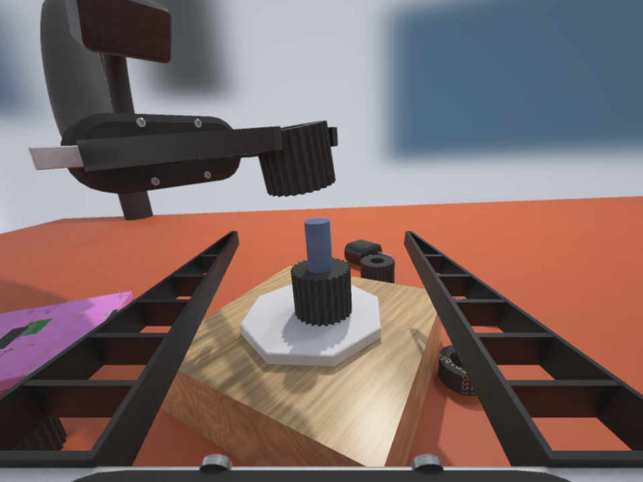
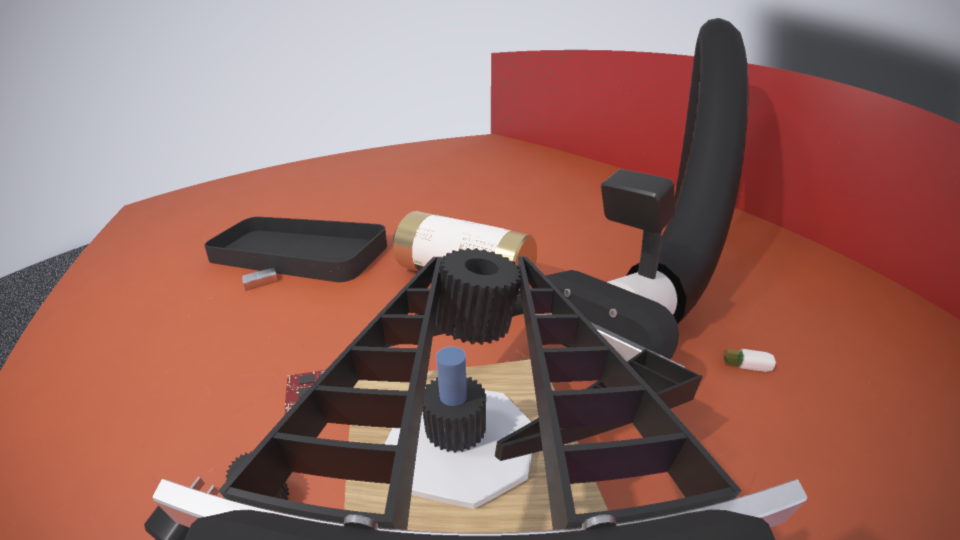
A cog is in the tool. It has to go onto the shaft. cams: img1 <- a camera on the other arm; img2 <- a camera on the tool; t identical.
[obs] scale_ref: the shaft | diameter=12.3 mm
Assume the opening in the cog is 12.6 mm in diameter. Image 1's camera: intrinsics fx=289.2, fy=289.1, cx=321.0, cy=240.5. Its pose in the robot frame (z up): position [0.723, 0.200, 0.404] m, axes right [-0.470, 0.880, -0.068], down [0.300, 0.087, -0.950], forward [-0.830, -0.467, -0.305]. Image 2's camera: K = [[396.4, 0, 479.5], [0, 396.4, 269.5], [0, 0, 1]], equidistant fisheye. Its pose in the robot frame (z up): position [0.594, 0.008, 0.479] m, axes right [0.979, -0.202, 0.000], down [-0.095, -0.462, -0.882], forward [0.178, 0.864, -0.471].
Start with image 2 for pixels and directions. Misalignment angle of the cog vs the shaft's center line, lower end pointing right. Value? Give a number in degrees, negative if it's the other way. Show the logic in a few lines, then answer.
Lower end at (472, 320)
20 mm back along its center line: (480, 275)
If it were straight, that would be at (471, 275)
The difference has a component of 8.5 px right
At about 2.75 px/mm, that's 8.5 / 2.75 = 3.1 mm
Its upper end leans asin(3.1 / 20) = 9° that way, so its lower end points left
So: -9
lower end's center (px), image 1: (301, 185)
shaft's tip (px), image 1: (316, 220)
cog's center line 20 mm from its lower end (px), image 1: (291, 137)
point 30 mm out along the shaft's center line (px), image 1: (312, 155)
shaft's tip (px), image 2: (450, 355)
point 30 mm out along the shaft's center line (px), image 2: (447, 294)
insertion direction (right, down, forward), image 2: [0.00, 0.88, 0.47]
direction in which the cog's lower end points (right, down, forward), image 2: [-0.16, 0.87, 0.47]
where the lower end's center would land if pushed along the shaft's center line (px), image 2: (472, 355)
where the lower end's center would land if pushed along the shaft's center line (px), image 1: (305, 225)

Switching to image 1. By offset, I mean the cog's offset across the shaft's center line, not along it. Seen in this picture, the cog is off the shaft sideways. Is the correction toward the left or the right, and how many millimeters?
Toward the right, 5.6 mm
